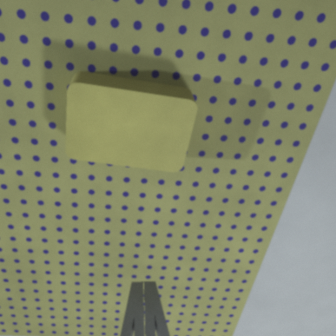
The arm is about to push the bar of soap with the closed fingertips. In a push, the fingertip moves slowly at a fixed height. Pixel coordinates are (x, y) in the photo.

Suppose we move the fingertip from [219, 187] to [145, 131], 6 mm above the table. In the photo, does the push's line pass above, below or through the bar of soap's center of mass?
Through it

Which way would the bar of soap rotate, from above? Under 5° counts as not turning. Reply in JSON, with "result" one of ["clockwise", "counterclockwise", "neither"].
{"result": "neither"}
